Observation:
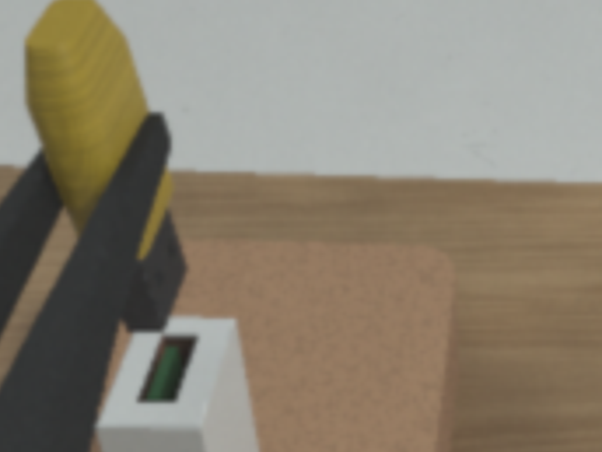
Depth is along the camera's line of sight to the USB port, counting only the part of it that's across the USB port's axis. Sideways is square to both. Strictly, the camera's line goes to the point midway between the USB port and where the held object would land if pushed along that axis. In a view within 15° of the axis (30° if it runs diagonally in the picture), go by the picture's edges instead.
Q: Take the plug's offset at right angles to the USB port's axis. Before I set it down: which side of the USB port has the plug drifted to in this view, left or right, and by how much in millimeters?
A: Right, 1 millimeter
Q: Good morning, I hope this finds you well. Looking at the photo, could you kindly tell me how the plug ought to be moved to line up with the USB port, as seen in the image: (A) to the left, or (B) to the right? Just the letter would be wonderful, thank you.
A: A
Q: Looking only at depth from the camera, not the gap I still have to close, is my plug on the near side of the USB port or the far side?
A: It's on the far side.
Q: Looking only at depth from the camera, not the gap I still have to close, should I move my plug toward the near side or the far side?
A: Toward the near side.
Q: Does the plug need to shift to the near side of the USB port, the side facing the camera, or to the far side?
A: near
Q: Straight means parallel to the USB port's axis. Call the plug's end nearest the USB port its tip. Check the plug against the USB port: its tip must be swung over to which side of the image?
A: Left
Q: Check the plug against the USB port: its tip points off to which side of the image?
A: Right
